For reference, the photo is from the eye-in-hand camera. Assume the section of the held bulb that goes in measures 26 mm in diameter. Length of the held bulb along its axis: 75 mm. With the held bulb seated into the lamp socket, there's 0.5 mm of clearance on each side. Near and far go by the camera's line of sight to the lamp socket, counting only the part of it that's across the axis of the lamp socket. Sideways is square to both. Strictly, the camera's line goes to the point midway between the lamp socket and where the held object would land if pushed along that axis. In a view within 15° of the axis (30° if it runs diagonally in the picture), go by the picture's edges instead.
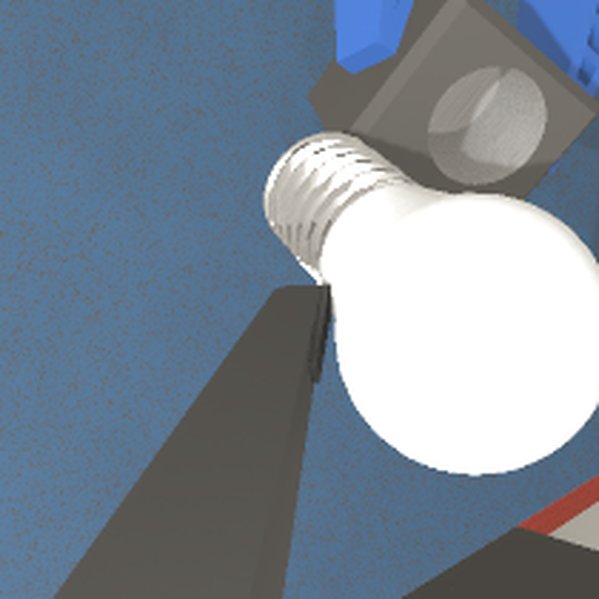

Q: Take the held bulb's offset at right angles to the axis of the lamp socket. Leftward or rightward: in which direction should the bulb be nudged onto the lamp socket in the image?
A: Rightward
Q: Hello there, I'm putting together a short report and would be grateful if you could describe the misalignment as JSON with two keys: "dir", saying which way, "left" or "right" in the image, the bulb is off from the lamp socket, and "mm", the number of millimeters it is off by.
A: {"dir": "left", "mm": 35.8}
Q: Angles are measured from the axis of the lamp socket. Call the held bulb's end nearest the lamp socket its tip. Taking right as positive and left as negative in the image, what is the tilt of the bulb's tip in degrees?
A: -13°
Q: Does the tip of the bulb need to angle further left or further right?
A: Further right
